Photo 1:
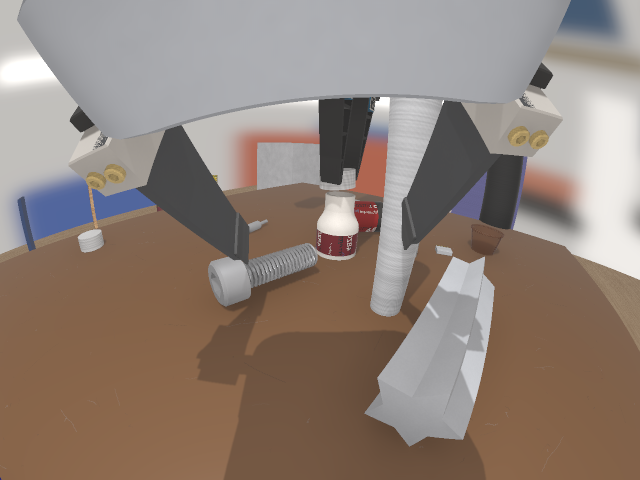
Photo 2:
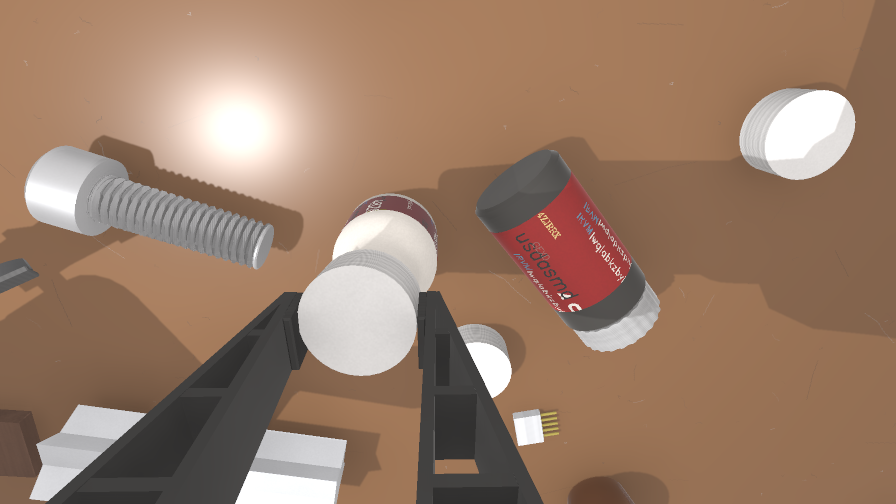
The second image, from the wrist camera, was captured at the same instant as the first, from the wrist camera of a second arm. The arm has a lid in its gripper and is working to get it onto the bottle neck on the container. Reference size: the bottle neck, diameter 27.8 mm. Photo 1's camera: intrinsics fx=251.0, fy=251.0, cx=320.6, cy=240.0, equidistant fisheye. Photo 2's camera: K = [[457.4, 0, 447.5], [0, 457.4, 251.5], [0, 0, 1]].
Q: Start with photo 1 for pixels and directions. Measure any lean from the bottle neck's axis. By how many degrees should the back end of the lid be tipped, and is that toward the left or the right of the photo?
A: 7°, toward the right.
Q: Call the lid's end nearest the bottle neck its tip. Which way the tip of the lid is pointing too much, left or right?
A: It points too much to the right.
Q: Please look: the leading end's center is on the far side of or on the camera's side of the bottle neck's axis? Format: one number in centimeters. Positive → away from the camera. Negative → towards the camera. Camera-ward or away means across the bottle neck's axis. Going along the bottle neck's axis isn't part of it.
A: 0.04
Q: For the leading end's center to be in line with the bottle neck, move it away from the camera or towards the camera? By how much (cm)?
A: Towards, 0.04 cm
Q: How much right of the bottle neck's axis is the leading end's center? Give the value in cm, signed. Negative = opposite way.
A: -0.31
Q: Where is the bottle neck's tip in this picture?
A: (340, 194)
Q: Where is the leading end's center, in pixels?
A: (337, 187)
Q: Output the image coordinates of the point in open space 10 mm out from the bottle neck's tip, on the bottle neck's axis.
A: (341, 183)
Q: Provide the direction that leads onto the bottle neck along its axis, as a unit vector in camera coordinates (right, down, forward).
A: [-0.06, 0.93, 0.37]
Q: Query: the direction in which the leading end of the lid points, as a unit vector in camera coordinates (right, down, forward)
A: [0.05, 0.93, 0.37]
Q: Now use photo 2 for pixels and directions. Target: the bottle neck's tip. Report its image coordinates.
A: (374, 299)
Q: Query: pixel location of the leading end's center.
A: (368, 300)
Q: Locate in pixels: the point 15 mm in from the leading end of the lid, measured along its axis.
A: (358, 320)
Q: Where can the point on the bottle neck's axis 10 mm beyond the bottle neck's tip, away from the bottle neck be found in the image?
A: (370, 315)
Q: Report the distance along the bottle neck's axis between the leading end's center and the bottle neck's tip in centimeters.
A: 0.62 cm
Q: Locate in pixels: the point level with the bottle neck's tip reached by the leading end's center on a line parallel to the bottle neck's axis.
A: (371, 291)
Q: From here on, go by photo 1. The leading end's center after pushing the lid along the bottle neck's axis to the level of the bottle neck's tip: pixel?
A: (337, 193)
